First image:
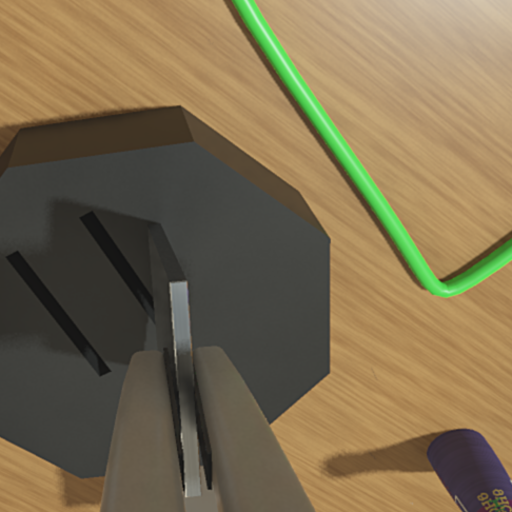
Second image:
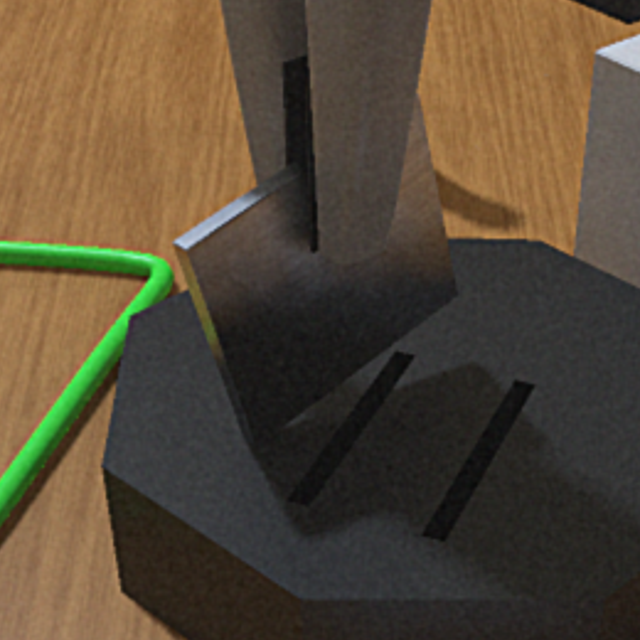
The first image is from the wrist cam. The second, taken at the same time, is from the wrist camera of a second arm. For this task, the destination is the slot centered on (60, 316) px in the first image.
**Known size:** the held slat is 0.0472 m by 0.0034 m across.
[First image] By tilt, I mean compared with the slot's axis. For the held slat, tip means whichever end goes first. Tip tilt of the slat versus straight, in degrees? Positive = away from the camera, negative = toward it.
+13.5°
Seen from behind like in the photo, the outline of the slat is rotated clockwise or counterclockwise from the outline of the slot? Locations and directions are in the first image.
clockwise
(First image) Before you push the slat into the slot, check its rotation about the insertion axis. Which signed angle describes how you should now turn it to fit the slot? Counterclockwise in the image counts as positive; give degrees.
+26.1°
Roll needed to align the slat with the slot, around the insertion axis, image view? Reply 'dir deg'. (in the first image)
ccw 26.1
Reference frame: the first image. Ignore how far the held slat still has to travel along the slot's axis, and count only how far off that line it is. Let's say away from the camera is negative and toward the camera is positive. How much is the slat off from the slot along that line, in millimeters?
+5.8 mm
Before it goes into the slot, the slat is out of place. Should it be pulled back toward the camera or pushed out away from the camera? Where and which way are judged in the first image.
Pushed out
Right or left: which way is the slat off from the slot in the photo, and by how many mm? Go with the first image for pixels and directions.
Right, 26.7 mm
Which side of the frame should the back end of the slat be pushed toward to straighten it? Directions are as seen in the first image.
Left
